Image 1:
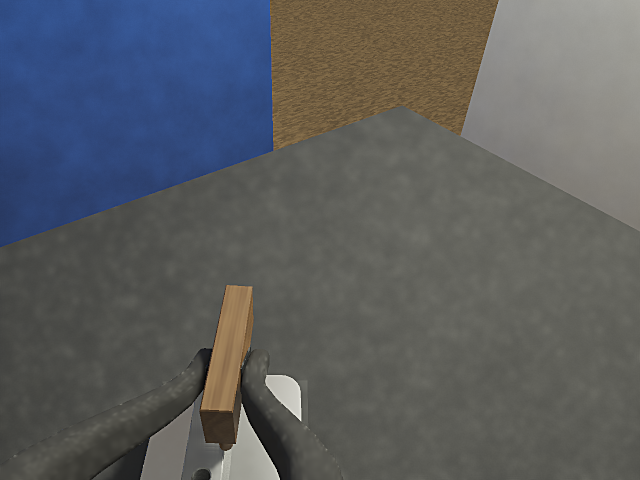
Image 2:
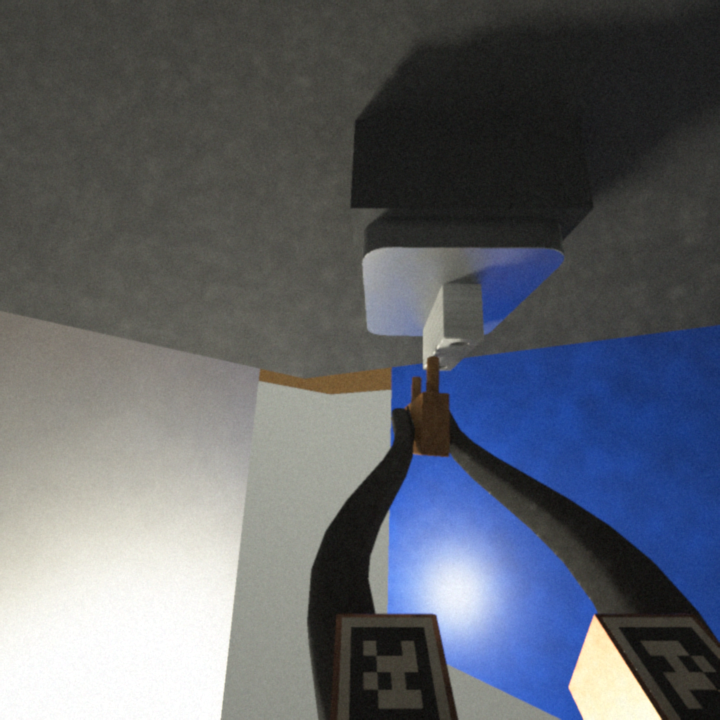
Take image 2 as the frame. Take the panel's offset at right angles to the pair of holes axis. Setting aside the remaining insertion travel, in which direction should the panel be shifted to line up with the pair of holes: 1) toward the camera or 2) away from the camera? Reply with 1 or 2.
1
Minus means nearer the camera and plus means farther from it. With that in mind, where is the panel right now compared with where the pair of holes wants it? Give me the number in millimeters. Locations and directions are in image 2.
+8.3 mm
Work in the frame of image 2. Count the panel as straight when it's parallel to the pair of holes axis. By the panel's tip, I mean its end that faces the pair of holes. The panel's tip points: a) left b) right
b
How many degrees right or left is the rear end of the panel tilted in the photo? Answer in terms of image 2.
2° left.
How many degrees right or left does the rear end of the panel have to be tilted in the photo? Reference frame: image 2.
2° right.
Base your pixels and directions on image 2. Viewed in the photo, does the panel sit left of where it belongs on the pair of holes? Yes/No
Yes
